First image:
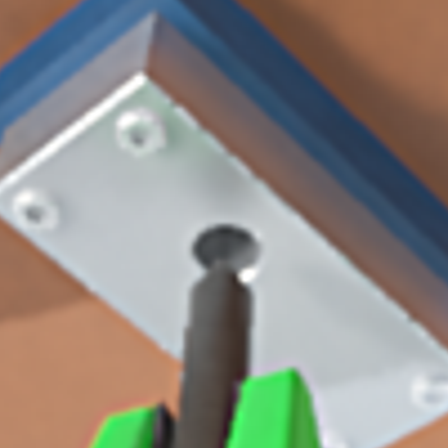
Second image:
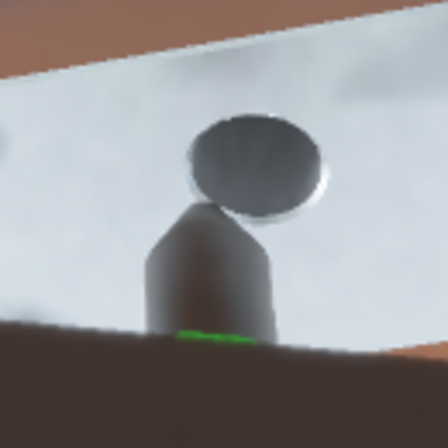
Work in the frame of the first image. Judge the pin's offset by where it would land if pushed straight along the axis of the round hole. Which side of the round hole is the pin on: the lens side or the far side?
the lens side
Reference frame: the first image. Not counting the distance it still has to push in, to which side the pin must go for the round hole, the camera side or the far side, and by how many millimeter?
To the far side, 3.7 mm.
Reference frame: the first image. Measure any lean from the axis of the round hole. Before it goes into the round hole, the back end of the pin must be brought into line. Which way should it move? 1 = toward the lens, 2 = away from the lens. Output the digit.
1
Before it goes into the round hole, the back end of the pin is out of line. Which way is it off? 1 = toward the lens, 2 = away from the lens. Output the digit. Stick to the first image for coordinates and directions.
2
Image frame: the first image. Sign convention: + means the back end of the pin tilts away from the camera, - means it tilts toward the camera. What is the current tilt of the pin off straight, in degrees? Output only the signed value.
+7
